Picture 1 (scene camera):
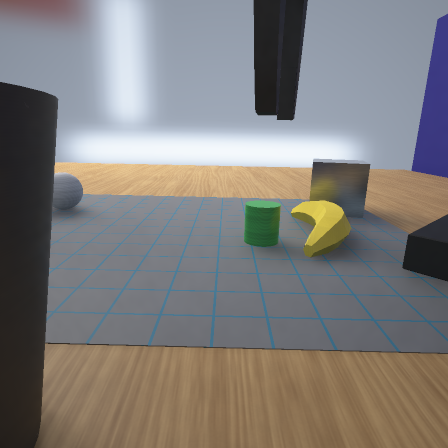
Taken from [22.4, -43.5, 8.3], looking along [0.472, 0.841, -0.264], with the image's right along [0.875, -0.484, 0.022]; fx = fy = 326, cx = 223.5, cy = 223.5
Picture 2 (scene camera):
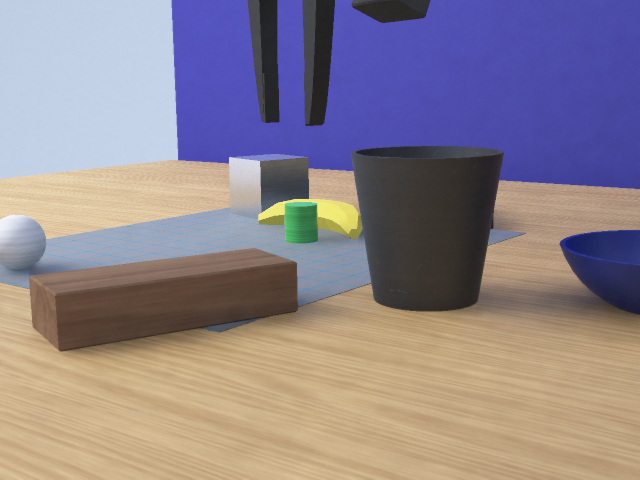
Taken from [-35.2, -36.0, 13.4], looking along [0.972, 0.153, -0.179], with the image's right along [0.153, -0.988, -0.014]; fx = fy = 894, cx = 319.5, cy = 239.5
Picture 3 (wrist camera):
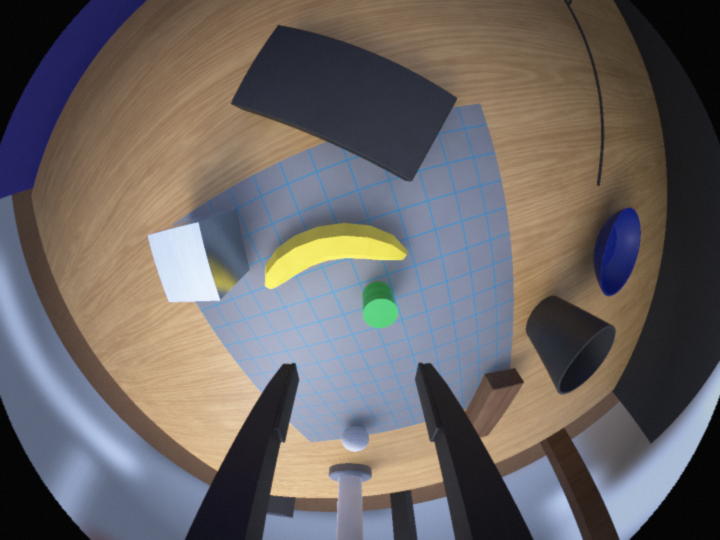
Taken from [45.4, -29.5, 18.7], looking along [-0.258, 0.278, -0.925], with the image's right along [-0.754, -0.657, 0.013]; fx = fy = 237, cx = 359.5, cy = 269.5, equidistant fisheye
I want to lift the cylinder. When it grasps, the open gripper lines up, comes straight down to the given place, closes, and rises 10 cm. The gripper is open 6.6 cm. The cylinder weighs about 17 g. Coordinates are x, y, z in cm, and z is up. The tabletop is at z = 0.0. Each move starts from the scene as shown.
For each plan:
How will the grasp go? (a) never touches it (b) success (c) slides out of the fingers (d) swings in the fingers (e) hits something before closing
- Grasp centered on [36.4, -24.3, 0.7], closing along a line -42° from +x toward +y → e
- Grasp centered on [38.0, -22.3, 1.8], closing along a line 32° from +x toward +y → b
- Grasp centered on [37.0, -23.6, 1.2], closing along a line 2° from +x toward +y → b
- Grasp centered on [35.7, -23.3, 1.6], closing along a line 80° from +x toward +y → c
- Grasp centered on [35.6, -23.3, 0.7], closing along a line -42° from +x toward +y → c
